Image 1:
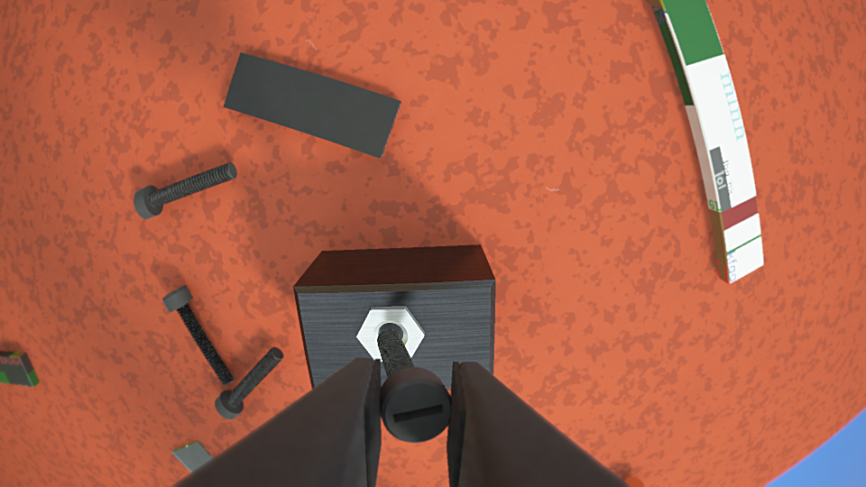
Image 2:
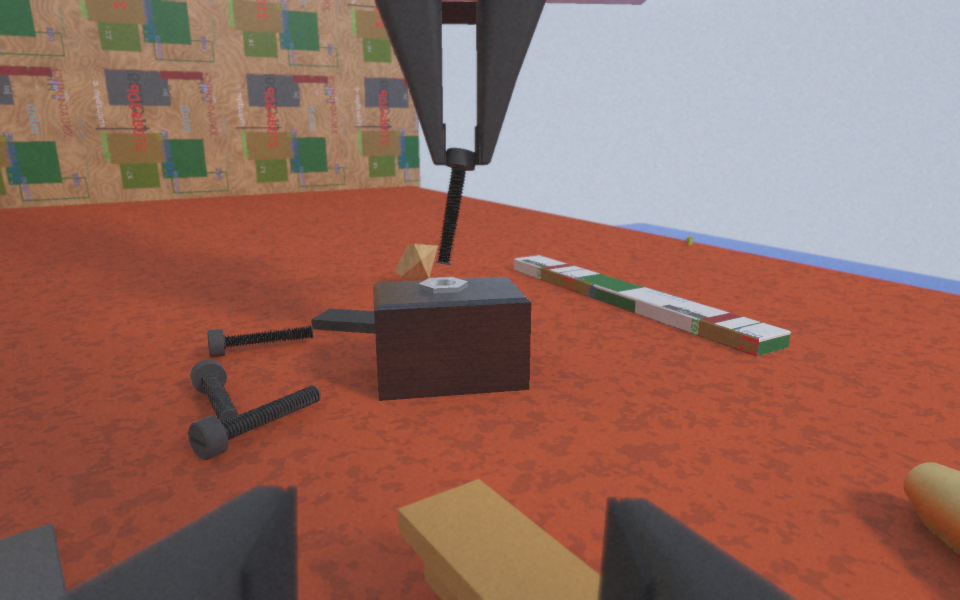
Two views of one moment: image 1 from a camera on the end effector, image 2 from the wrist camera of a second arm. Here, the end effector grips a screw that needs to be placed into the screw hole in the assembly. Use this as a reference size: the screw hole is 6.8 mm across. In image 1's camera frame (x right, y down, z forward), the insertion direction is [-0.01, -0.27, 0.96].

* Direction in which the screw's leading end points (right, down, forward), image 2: [-0.17, 0.99, 0.03]
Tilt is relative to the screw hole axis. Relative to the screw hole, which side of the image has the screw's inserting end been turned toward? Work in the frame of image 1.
Left
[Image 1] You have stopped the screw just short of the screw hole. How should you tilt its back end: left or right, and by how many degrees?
Left, 9°
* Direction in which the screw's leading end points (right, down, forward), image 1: [-0.21, -0.04, 0.98]
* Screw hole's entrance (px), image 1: (390, 336)
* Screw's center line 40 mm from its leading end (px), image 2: (461, 155)
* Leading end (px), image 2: (443, 264)
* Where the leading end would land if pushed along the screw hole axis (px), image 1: (390, 328)
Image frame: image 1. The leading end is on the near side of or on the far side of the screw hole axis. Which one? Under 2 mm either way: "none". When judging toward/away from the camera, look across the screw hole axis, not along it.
Near side
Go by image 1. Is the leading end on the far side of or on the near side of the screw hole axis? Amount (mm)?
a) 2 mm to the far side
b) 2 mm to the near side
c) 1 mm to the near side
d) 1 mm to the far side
b
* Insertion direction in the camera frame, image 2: [0.00, 0.96, 0.28]
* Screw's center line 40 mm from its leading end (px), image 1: (416, 409)
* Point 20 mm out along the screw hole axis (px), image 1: (382, 379)
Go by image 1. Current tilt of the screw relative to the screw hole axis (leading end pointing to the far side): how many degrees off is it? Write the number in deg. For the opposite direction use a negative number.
15
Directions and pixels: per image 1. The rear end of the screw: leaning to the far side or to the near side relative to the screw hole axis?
Near side
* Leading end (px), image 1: (388, 340)
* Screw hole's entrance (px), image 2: (443, 282)
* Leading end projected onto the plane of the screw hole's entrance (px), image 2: (443, 280)
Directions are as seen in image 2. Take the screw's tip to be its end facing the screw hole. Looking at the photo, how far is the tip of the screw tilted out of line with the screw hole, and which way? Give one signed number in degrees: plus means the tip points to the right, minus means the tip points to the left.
-11°
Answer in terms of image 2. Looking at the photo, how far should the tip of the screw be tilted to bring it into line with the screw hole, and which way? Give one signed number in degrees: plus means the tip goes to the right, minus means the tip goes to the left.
11°
